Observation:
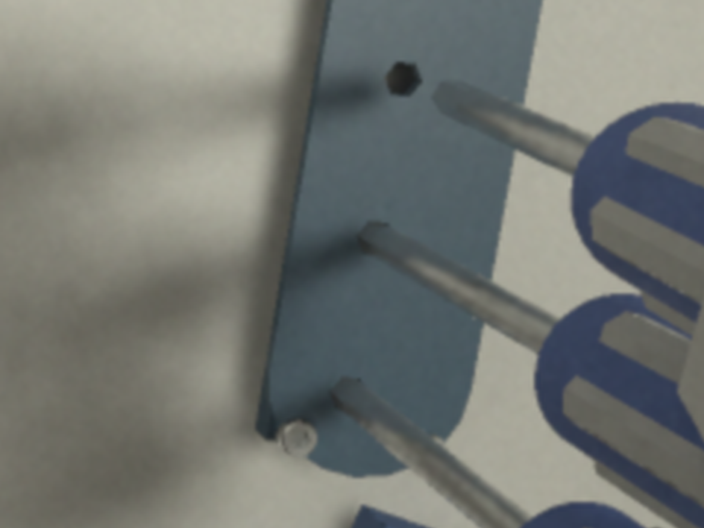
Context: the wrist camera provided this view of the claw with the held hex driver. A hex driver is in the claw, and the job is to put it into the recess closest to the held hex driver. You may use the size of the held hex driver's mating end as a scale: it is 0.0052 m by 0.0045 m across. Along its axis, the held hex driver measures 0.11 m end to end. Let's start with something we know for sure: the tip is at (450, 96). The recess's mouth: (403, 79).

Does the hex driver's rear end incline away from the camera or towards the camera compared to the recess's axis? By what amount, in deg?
towards, 10°

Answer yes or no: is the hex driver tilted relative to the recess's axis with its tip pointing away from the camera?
yes

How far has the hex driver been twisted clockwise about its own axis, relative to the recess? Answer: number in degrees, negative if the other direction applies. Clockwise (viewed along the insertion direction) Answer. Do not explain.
-8
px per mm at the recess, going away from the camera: 6.6
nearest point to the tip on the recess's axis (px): (450, 94)
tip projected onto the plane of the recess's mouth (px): (402, 80)
